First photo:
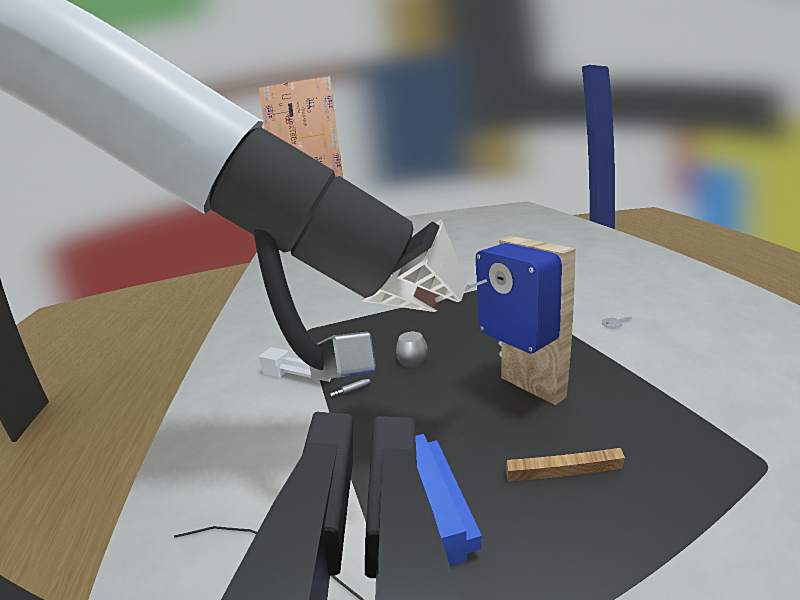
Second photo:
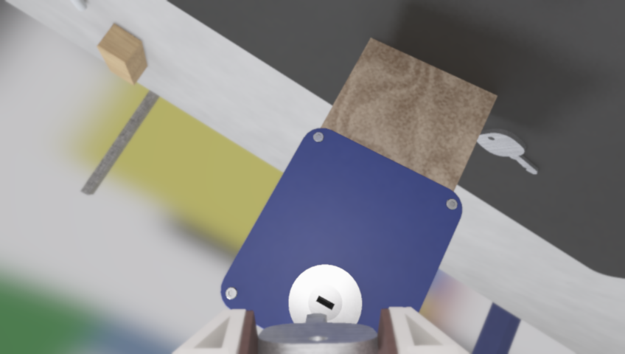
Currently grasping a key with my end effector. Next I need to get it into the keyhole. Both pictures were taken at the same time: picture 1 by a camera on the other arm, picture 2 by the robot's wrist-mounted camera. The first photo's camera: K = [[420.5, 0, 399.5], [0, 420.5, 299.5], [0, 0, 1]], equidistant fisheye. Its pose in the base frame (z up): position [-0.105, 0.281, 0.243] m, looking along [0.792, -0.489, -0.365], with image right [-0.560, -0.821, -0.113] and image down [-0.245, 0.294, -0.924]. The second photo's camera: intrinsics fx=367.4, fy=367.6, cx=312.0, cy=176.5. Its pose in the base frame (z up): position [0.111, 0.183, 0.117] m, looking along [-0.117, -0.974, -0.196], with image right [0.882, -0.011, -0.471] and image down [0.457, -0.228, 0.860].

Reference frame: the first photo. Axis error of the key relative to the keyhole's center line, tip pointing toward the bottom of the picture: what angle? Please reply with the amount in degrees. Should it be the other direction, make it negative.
0

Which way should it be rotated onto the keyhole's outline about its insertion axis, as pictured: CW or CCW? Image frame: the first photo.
CW

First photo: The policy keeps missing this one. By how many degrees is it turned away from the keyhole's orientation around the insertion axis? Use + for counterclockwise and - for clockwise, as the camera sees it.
29°
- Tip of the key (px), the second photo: (317,316)
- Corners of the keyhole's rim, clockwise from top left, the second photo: (318,294), (335,304), (331,310), (315,301)
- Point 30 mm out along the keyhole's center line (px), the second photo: (327,313)
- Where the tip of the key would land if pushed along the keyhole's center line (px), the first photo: (501,274)
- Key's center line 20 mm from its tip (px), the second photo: (317,327)
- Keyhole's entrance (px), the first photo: (500,278)

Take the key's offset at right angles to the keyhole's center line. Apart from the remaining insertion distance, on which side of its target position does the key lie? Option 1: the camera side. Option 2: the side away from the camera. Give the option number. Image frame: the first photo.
1

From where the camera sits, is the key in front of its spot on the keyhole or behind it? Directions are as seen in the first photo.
in front
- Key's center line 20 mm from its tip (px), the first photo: (467,287)
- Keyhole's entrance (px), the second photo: (325,302)
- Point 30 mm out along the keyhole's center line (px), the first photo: (474,288)

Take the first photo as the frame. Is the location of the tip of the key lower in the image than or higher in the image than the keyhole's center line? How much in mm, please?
2 mm higher

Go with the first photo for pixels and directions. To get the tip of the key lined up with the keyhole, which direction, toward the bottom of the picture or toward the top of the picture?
Down
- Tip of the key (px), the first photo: (485,280)
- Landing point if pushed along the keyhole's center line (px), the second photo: (317,309)

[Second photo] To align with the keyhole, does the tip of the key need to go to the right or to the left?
Right

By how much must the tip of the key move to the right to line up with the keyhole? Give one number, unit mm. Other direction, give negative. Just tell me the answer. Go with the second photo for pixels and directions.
+3
